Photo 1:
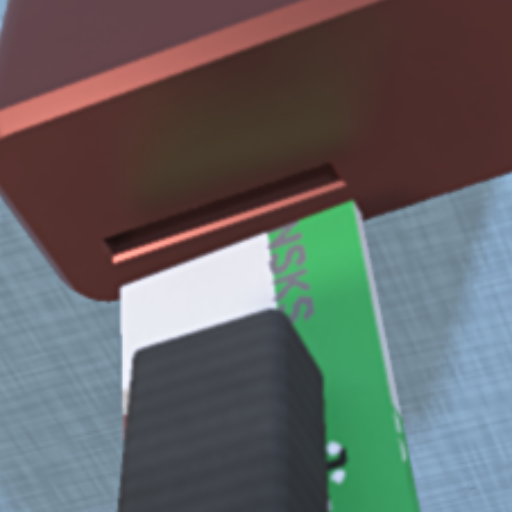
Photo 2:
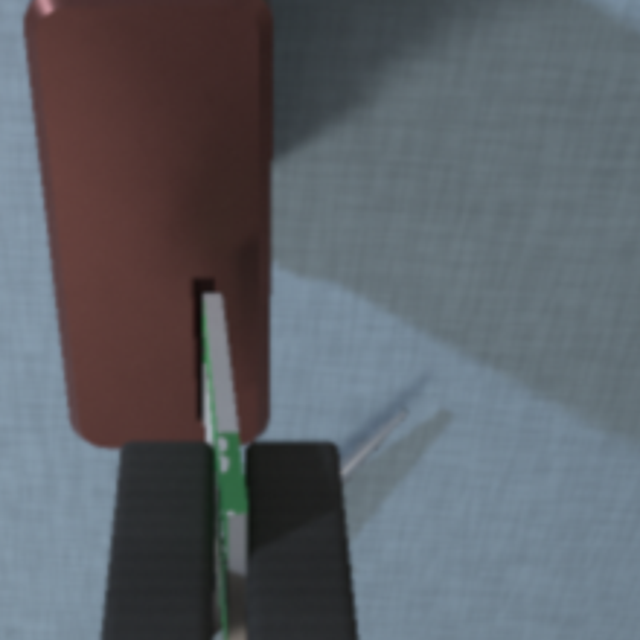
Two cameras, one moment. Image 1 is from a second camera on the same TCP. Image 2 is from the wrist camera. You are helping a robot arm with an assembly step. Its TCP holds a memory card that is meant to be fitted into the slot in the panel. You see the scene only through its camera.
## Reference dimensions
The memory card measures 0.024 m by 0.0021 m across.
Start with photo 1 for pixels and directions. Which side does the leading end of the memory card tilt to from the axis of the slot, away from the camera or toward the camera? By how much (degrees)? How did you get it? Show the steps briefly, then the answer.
If it were straight, the memory card would be seen about 46° from end-on
It's seen about 49° from end-on
Its rear end leans 49 - 46 = 3° away from the camera, so its leading end points toward the camera
Answer: toward, 3 degrees
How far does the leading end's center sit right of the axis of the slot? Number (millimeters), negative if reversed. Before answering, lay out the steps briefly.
Leading end at (239, 249), slot at (220, 213)
Gap along the axis ≈ 4.6 mm
Pushed straight in, it lands at (240, 214)
Its miss has a component of 20.1 px right
Scale that way ≈ 10.25 px/mm
Offset = 20.1 / 10.25 = 2.0 mm
Answer: 2.0
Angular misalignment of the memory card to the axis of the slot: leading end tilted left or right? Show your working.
Leading end at (239, 249)
10 mm back along its center line: (248, 337)
If it were straight, that would be at (238, 333)
The difference has a component of 10.7 px right
At about 11.25 px/mm, that's 10.7 / 11.25 = 1.0 mm
Its rear end leans asin(1.0 / 10) = 6° that way, so its leading end points left
Answer: left
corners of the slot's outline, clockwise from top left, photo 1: (102, 241), (330, 164), (341, 183), (114, 259)
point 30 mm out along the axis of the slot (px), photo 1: (211, 485)
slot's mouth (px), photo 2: (206, 352)
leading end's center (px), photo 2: (213, 370)
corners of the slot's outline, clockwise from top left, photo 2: (193, 280), (214, 279), (217, 419), (198, 419)
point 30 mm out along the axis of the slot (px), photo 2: (200, 564)
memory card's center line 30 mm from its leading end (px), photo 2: (235, 582)
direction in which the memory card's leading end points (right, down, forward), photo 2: [-0.09, -0.44, 0.89]
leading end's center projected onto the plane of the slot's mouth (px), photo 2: (213, 343)
